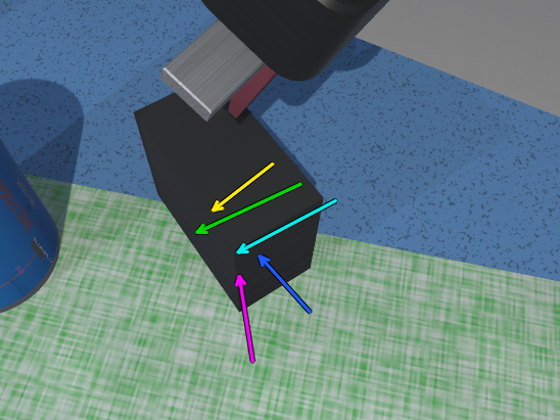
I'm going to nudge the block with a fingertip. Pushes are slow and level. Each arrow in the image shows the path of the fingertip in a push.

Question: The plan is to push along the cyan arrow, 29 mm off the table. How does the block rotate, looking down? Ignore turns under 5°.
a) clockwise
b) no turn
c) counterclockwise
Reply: a
